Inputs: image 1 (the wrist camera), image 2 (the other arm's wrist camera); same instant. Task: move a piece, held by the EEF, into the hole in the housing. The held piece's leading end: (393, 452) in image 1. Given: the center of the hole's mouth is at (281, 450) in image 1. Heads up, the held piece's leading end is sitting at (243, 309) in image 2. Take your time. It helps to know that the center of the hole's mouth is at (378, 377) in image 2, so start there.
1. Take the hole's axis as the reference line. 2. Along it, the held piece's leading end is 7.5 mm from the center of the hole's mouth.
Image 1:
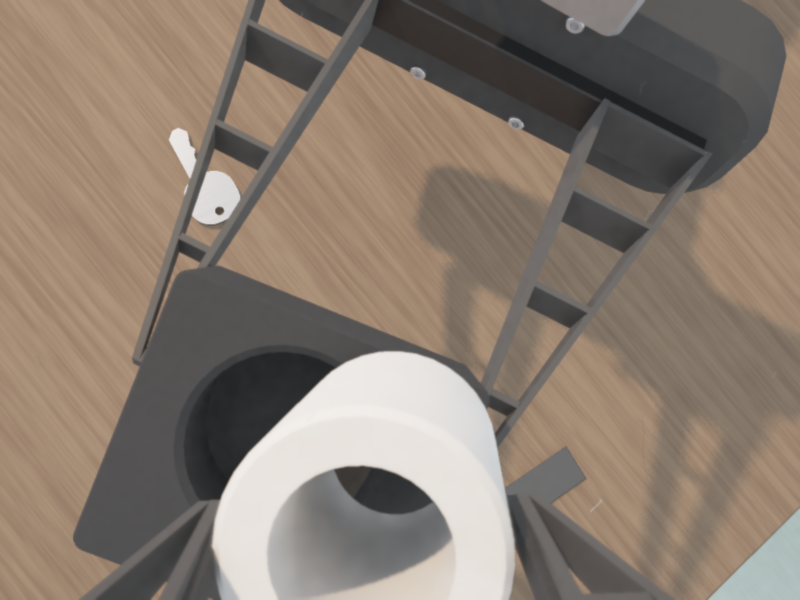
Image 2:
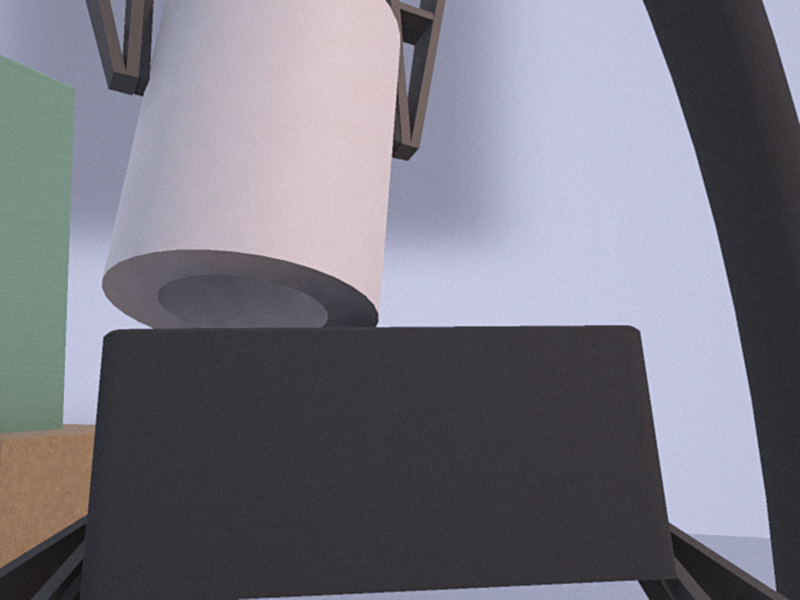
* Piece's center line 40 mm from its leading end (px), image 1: (367, 535)
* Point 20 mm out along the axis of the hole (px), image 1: (267, 483)
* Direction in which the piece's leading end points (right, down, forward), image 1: [0.07, -0.07, 1.00]
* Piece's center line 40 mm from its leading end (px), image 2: (279, 68)
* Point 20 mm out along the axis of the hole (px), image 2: (374, 250)
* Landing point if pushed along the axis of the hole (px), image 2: (242, 363)
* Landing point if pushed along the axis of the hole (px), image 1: (392, 442)
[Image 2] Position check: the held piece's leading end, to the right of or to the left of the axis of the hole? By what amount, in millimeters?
Left, 18.7 mm
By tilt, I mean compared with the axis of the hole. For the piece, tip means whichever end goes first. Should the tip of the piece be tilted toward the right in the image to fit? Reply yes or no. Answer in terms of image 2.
yes
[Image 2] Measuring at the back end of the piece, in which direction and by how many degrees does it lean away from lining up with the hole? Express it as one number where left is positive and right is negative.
-6°
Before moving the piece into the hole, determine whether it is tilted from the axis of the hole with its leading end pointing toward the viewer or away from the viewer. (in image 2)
Toward
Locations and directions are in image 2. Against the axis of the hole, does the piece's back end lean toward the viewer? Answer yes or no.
No
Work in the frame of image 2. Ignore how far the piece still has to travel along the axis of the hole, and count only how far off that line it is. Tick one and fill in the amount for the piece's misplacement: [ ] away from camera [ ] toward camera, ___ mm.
Toward camera, 9.3 mm
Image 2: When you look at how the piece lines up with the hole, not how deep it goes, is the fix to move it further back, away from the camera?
Yes
